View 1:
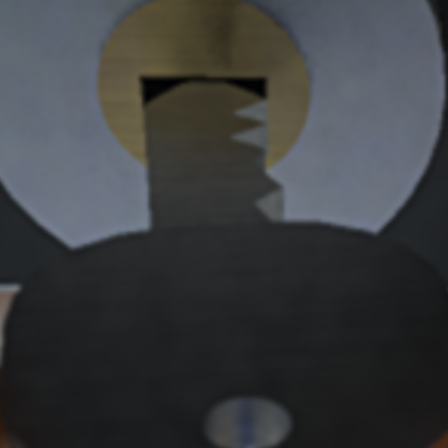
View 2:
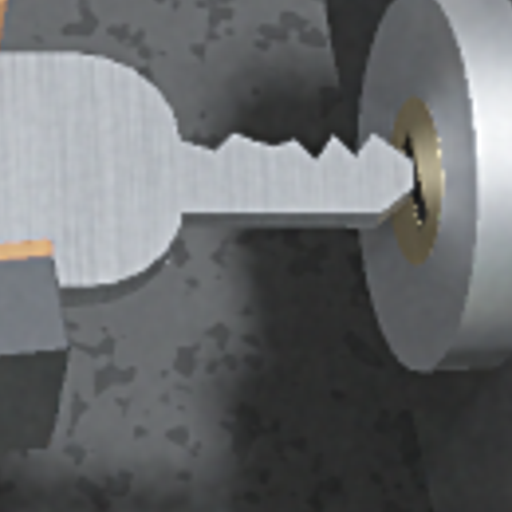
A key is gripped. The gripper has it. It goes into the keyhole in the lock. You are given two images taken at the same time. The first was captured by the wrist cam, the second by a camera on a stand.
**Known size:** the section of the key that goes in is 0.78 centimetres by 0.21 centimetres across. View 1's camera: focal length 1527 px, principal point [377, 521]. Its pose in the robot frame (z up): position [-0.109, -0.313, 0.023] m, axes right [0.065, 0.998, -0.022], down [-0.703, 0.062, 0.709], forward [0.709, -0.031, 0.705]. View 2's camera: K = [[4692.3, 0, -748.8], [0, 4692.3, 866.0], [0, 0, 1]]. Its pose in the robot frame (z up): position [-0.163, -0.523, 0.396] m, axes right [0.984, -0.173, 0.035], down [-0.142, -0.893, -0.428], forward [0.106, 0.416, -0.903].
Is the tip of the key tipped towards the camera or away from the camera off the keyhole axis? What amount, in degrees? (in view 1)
5.0° away

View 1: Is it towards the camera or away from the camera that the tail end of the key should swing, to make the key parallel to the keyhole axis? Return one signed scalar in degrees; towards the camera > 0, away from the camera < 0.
-5.0

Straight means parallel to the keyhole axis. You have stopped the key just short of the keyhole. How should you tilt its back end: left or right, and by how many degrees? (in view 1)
Left, 5.9°

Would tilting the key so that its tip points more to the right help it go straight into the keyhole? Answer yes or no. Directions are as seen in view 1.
yes

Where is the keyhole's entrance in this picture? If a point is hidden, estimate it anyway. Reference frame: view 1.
[204, 93]

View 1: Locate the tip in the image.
[203, 97]

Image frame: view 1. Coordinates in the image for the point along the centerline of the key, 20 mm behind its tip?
[224, 257]

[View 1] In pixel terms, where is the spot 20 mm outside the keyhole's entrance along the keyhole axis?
[183, 275]

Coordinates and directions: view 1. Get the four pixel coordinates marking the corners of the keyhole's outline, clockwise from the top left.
[139, 75], [266, 76], [267, 110], [142, 109]

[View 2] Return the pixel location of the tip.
[411, 180]

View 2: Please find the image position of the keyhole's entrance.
[415, 181]

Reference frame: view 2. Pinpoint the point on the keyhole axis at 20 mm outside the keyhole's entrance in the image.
[176, 193]

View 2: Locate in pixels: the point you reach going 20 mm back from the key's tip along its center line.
[166, 179]

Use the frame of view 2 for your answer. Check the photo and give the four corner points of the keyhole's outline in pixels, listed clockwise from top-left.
[409, 131], [428, 214], [420, 231], [401, 148]

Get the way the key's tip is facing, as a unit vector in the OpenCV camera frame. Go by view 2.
[1.00, 0.01, -0.04]

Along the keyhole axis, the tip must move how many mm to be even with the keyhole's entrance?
0.4 mm

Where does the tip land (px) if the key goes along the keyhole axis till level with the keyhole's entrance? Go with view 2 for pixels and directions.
[415, 180]

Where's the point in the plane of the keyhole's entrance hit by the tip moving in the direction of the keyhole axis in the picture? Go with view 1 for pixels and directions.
[204, 94]
